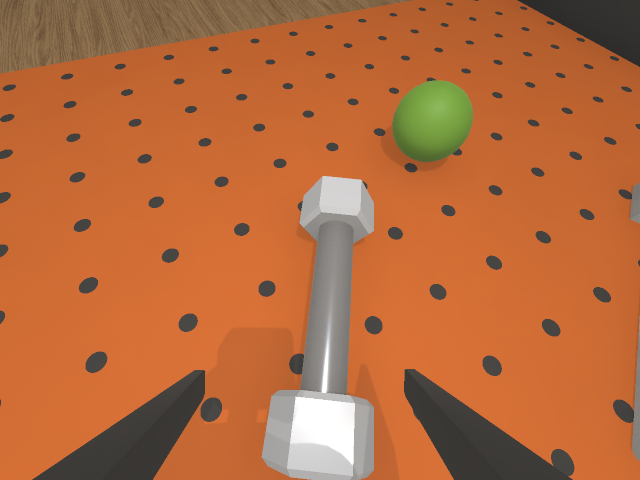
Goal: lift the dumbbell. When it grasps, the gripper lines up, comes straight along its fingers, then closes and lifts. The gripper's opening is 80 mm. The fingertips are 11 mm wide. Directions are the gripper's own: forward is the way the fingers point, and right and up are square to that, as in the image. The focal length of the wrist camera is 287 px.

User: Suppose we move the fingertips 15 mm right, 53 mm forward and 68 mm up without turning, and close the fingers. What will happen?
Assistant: The fingers miss it, and close on air.

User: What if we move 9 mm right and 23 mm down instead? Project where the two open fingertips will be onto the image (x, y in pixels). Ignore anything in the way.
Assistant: [225, 441] and [424, 438]

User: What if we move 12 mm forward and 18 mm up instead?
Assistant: [215, 328] and [395, 328]
